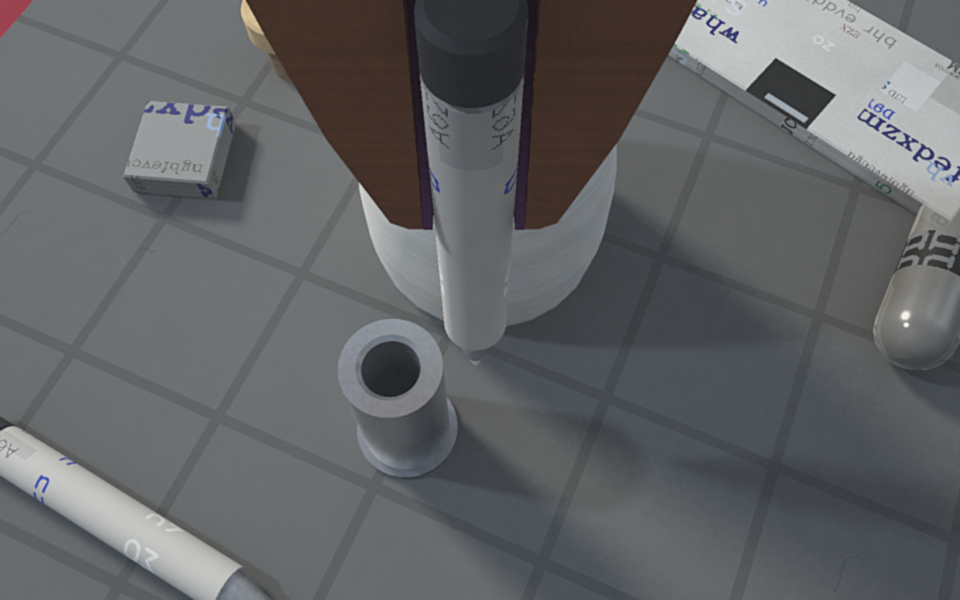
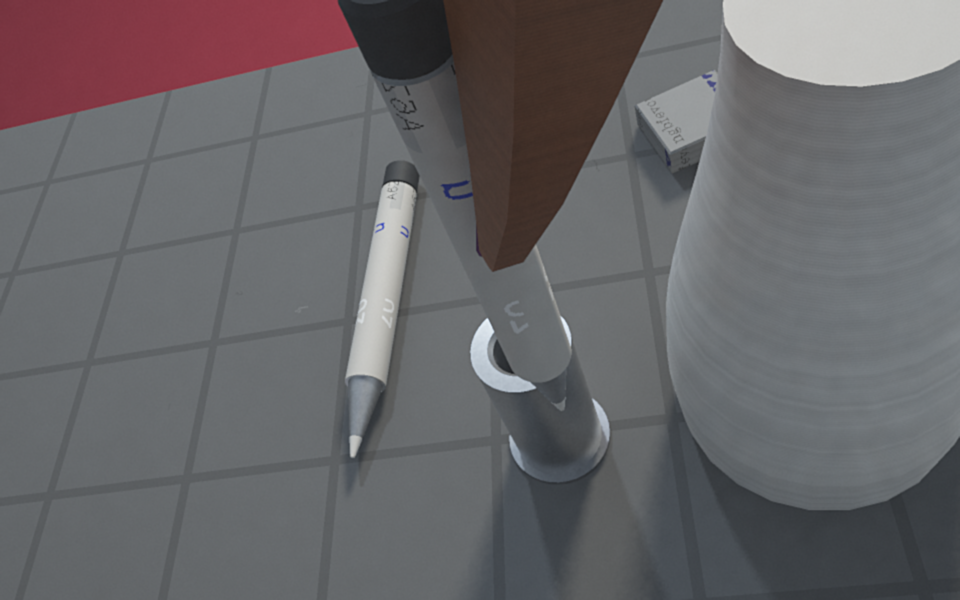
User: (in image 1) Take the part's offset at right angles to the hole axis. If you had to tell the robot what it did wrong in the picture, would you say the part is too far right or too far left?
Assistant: I'd say it's too far right.
